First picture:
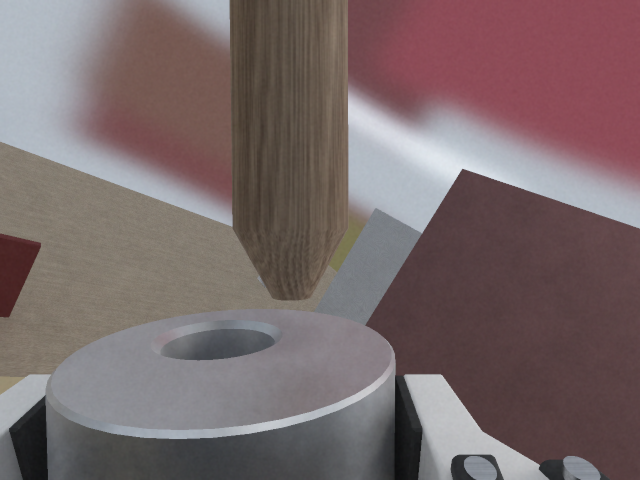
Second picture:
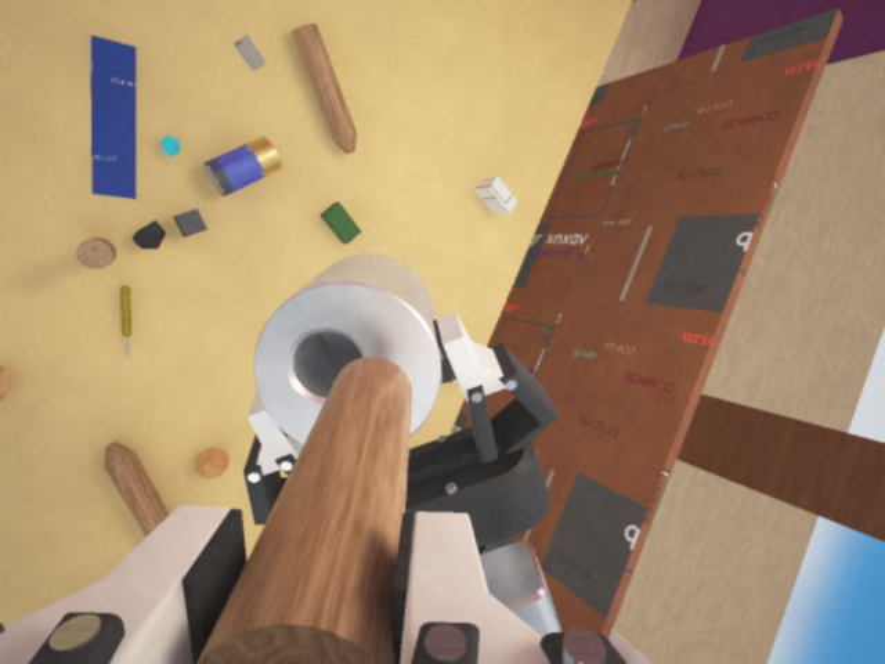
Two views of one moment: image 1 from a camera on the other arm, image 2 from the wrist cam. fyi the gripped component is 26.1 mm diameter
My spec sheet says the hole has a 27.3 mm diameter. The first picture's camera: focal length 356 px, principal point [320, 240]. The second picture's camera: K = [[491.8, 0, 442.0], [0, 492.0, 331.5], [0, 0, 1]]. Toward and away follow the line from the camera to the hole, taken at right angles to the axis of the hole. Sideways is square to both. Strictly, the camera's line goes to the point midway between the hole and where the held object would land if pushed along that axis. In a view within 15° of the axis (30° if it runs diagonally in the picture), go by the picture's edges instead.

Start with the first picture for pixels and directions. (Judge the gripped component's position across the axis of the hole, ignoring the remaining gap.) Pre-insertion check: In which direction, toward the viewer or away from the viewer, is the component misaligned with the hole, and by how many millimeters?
Toward the viewer, 10.2 mm
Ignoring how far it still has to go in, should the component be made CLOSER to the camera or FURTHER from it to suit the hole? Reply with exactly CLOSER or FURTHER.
FURTHER
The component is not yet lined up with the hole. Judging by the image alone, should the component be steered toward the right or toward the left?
Toward the left
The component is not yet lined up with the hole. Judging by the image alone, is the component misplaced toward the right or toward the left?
Toward the right
